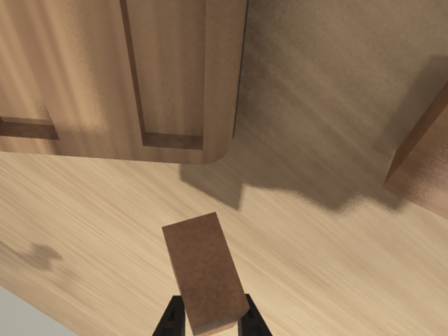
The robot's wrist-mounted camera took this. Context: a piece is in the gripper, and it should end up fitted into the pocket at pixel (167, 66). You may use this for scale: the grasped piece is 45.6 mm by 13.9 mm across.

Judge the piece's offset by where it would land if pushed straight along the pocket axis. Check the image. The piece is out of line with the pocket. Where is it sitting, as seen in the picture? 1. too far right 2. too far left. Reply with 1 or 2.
1
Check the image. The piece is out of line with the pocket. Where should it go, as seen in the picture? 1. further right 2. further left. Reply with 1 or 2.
2
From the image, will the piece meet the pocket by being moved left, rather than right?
Yes
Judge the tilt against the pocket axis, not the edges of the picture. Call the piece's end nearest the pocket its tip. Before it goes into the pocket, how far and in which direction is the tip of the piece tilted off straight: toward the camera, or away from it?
12° toward the camera
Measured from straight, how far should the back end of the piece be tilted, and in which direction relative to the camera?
12°, toward the camera
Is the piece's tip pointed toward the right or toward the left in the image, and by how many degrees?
Toward the left, 22°
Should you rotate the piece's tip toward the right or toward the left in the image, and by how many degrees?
Toward the right, 22°
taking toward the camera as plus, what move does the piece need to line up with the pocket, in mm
+47.4 mm
